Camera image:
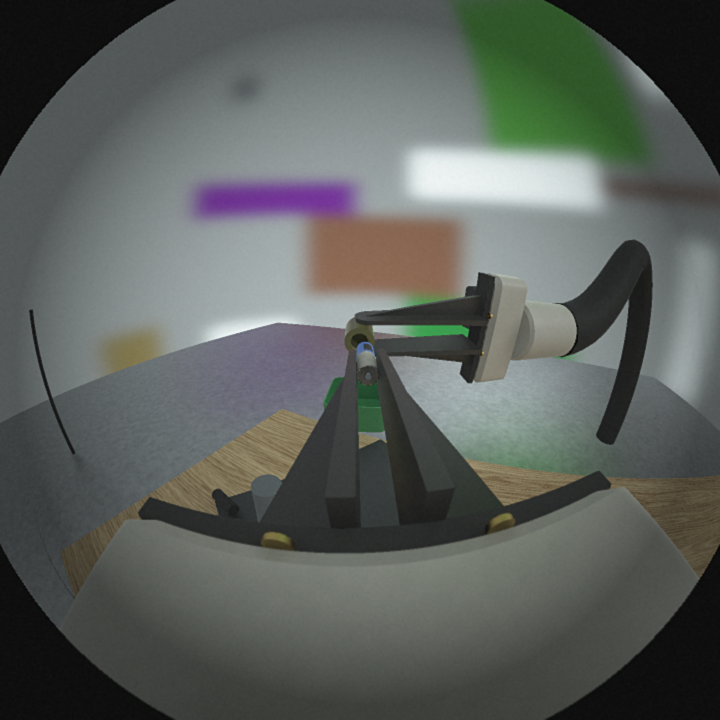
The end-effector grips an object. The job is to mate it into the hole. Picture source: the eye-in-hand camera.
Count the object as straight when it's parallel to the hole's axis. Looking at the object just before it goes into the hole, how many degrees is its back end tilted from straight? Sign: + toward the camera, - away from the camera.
+10°
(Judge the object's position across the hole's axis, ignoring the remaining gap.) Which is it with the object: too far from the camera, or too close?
Too close to the camera, 1 mm.
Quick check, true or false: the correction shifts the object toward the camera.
False
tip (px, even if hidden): (364, 349)
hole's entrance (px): (359, 341)
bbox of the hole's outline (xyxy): [350, 333, 368, 349]
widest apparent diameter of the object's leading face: 16 px
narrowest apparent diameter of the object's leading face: 15 px
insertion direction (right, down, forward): [-0.01, -0.48, 0.88]
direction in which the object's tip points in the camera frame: [-0.02, -0.31, 0.95]
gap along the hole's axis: 15 mm
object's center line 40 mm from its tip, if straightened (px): (367, 385)
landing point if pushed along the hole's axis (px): (364, 339)
